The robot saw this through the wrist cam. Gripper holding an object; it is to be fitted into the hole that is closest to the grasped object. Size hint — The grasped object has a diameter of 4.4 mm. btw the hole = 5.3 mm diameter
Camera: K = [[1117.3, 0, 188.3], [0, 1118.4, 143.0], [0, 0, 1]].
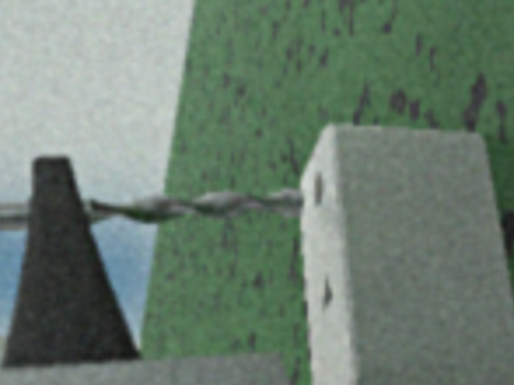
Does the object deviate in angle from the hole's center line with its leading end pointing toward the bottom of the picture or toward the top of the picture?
Up

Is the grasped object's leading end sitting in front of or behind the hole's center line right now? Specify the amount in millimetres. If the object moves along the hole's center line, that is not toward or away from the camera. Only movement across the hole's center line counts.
Hard to tell from this view: somewhere between 9.0 mm in front and 1.0 mm behind. I'd look again from closer, or from another side.

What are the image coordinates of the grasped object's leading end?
(301, 202)

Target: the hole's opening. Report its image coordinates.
(318, 190)

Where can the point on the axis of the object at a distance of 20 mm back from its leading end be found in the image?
(172, 208)

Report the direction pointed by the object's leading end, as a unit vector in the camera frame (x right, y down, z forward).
[0.99, -0.04, 0.15]

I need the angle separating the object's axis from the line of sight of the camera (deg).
75.9

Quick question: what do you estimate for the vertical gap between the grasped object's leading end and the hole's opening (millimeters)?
2.9

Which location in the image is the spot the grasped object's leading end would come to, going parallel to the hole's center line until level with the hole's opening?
(320, 203)
